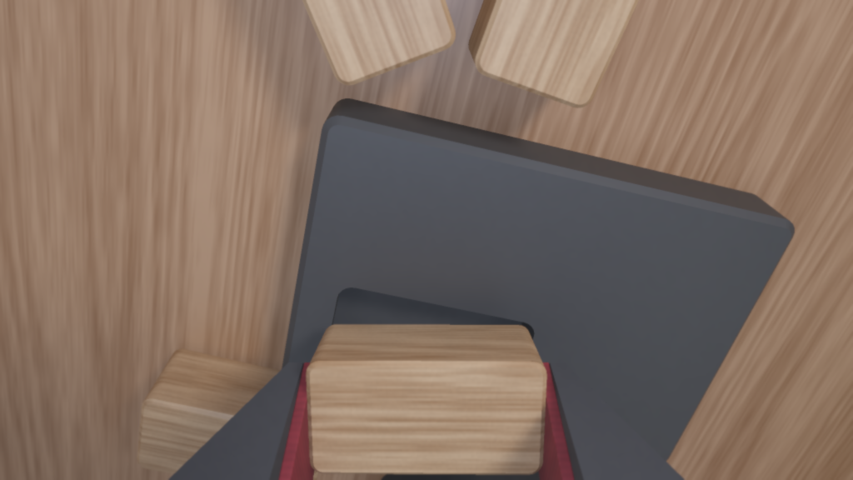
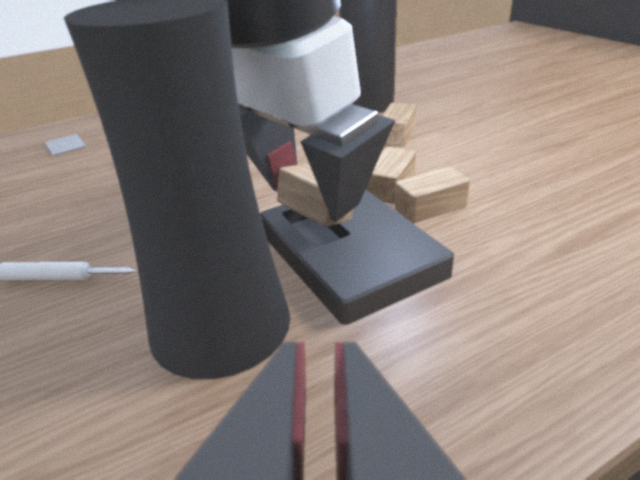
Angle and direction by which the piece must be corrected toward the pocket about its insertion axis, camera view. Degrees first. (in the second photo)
13° clockwise
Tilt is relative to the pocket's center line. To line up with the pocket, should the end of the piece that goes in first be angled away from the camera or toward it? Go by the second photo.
away
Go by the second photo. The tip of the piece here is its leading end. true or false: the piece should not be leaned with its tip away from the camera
false
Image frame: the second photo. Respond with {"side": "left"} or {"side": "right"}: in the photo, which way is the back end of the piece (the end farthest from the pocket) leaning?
{"side": "right"}
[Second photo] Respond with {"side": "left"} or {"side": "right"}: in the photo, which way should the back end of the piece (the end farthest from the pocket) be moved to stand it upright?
{"side": "left"}
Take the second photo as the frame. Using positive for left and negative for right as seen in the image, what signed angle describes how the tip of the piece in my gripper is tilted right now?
10°
